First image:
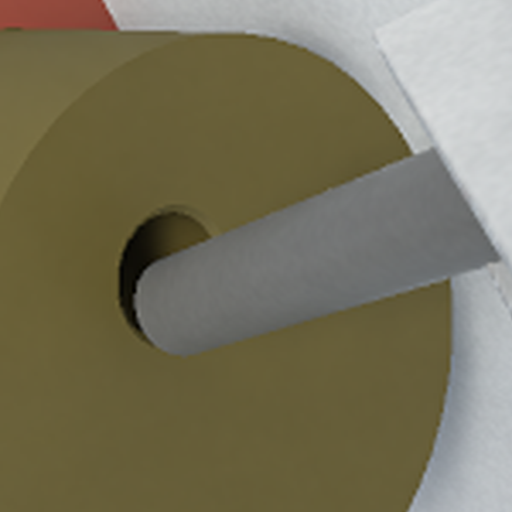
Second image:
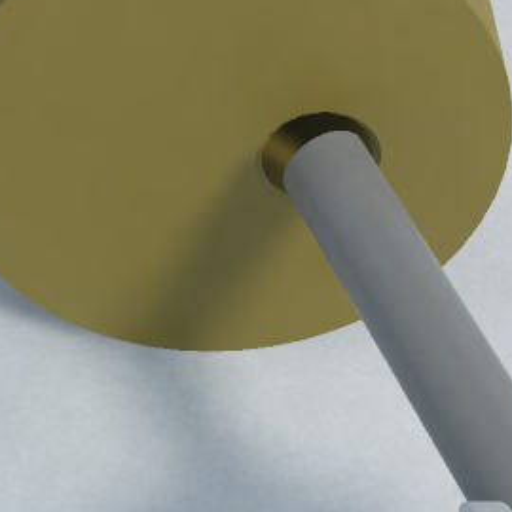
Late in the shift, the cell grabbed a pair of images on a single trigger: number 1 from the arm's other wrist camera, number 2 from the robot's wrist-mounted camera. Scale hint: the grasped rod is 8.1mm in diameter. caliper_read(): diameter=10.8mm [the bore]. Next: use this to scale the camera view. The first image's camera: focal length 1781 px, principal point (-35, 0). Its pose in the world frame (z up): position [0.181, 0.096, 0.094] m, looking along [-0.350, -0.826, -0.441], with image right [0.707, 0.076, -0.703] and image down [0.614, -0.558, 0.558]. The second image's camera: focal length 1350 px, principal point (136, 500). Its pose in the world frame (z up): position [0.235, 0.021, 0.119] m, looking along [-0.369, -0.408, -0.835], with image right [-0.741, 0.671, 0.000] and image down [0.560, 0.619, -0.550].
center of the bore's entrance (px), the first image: (174, 277)
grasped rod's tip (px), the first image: (179, 306)
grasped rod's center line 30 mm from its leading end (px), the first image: (388, 231)
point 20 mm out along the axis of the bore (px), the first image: (343, 311)
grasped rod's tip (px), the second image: (323, 164)
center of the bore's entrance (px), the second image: (317, 161)
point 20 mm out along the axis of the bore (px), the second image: (334, 319)
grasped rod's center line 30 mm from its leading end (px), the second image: (474, 414)
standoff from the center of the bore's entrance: 3.6 mm
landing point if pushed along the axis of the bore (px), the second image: (320, 138)
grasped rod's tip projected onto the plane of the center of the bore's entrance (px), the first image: (152, 299)

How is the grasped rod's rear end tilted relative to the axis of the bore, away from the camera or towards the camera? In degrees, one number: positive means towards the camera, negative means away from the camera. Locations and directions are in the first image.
13.9

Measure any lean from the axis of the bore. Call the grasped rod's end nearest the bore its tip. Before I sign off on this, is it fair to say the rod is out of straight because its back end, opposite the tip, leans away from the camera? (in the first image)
No

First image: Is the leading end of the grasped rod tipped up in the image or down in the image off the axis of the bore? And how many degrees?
down, 15.4 deg

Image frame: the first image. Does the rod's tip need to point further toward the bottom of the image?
No

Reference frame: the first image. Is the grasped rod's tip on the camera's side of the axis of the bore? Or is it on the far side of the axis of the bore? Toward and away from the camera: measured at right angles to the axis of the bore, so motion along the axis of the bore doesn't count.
camera's side

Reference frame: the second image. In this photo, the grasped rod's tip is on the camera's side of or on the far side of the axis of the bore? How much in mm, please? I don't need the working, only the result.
camera's side, 2.9 mm
